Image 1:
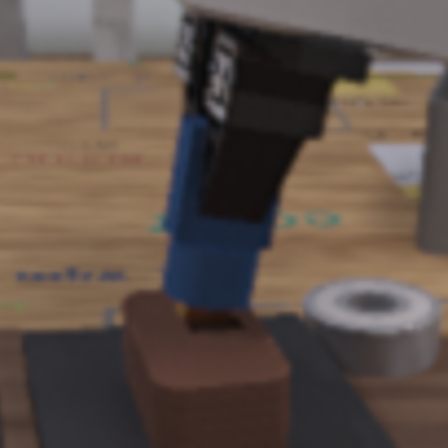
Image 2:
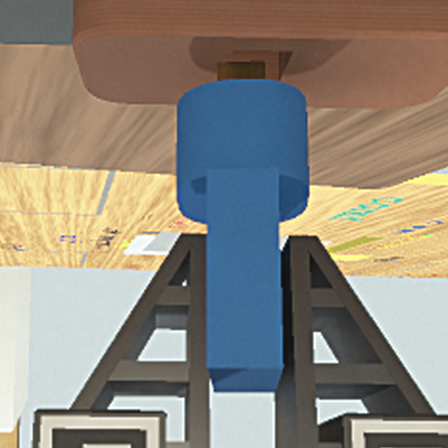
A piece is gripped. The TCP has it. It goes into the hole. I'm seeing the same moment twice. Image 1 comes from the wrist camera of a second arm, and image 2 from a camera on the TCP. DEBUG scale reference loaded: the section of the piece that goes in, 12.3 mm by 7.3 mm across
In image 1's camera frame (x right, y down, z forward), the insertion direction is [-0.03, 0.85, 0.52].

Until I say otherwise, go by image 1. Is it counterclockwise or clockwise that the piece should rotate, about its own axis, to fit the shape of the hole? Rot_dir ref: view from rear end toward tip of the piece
Clockwise

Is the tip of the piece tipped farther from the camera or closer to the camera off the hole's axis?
Closer

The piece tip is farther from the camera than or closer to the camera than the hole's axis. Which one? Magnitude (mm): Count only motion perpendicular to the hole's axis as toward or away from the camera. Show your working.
Image 1: tip at [202, 316], hole at [214, 324]
Image 2: tip at [240, 81], hole at [257, 67]
Let g be the gap along the axis, d the offset away from image 1's camera, and s the offset to the right in image 1
s ≈ -3.2 mm
In image 1 it looks 1.8 mm out along the axis: 0.92 g + 0.39 d = 1.8
In image 2 it looks -2.5 mm across the axis (right is positive): -0.94 d + 0.33 s = -2.5
Solving: g = 1.3 mm, d = 1.5 mm
So: Farther, 1.5 mm

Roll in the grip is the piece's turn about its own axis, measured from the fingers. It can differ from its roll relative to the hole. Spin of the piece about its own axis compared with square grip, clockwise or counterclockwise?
Counterclockwise

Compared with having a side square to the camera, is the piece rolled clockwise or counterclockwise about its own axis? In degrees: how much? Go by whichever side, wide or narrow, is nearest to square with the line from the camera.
Unclear from this view: somewhere between 12 deg clockwise and 31 deg counterclockwise. A closer look or another angle would help.
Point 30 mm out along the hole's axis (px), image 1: [213, 208]
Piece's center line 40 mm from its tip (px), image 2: [244, 327]
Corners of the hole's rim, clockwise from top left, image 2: [232, 49], [293, 51], [278, 83], [224, 81]
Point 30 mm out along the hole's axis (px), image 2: [255, 258]
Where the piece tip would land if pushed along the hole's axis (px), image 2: [241, 73]
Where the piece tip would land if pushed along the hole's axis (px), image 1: [202, 321]
